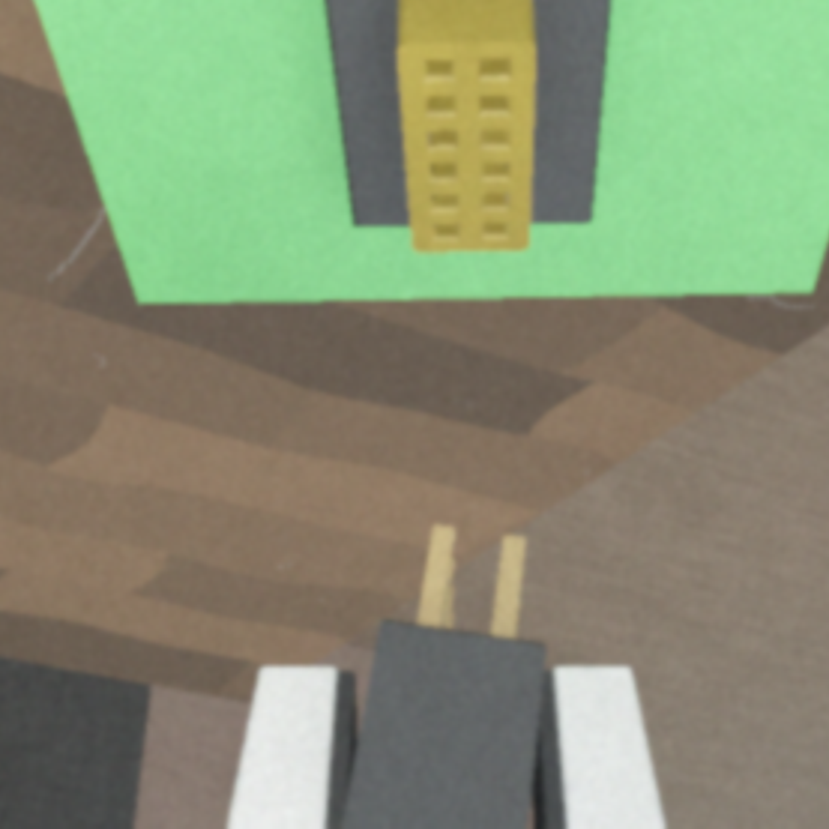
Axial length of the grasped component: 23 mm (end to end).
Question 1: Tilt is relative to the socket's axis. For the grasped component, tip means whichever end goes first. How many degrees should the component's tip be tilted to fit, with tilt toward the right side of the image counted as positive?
-8.8°

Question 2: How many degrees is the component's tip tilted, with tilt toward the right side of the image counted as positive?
8.8°
